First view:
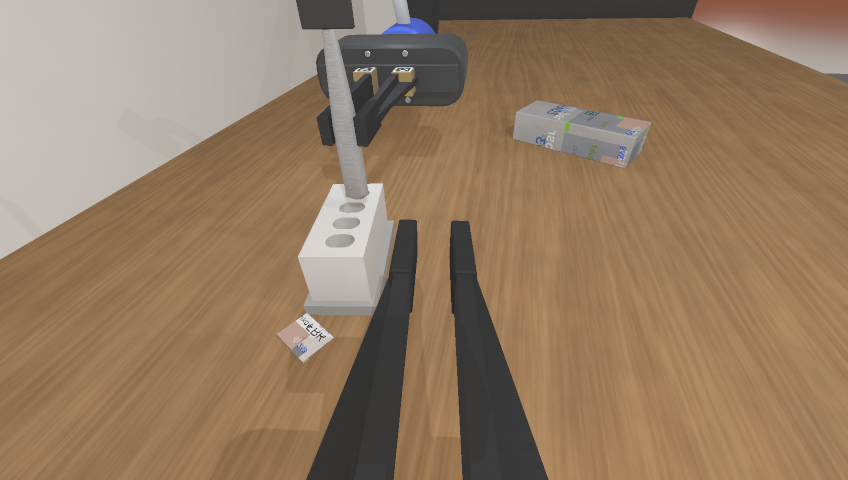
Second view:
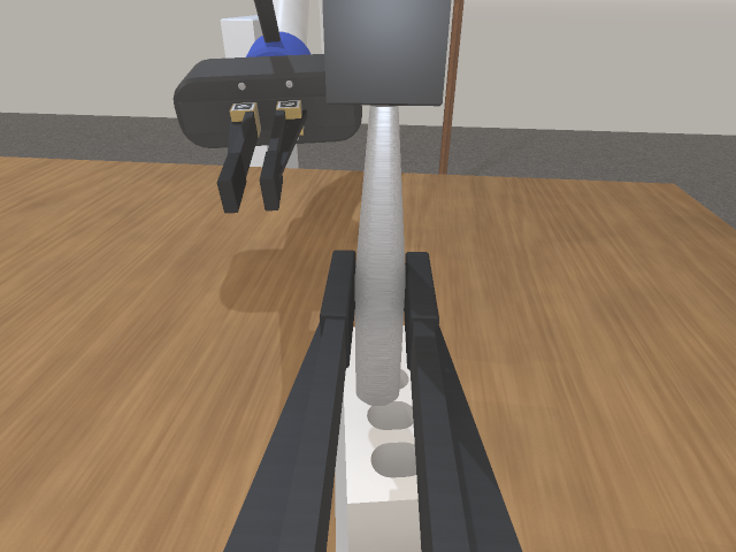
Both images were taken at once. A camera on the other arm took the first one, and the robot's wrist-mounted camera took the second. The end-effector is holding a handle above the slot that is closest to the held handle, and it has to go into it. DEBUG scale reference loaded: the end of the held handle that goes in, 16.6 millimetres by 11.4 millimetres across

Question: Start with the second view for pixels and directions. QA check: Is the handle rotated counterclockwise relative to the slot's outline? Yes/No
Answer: No
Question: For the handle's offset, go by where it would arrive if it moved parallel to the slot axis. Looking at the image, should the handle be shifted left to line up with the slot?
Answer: No
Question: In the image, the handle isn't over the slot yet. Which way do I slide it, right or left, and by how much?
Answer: Right, 6 mm
